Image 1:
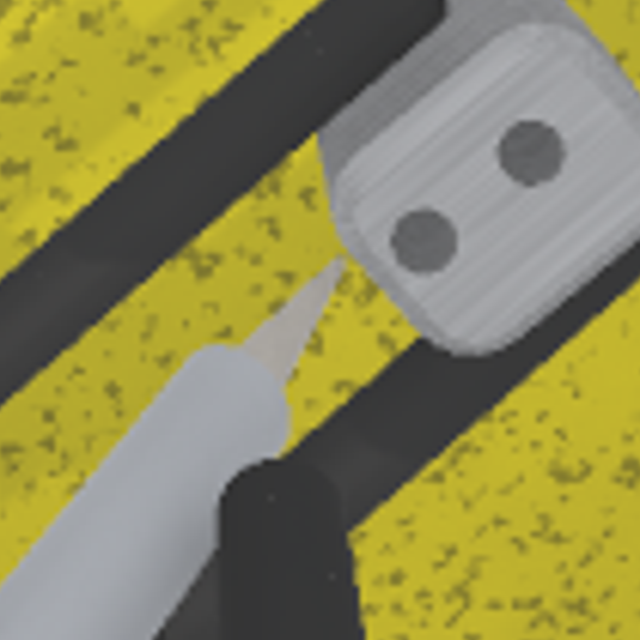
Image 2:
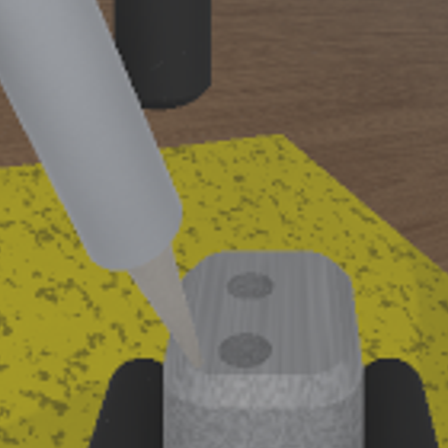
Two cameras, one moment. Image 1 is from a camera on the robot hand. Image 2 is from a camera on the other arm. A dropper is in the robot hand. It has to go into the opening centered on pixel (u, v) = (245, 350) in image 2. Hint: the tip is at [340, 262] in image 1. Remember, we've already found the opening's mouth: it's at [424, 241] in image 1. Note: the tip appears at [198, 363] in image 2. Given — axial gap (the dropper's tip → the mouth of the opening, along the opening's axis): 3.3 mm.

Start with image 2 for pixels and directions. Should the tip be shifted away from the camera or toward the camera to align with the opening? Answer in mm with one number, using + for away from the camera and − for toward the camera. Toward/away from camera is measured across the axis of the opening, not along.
6.9

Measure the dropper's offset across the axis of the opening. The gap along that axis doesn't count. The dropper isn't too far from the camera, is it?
No, it isn't.

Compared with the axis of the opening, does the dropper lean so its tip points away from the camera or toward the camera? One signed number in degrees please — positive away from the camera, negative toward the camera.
23

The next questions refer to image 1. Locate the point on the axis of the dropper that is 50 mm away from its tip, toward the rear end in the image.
[96, 586]

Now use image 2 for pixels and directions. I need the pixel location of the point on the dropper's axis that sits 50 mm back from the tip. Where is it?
[55, 55]

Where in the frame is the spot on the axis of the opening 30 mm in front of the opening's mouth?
[244, 125]

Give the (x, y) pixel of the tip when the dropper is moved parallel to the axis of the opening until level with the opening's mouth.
[198, 388]

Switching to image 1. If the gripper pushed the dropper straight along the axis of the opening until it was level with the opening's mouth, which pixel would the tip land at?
[337, 247]

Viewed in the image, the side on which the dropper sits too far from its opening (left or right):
Left

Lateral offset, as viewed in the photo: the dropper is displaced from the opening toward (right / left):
Left
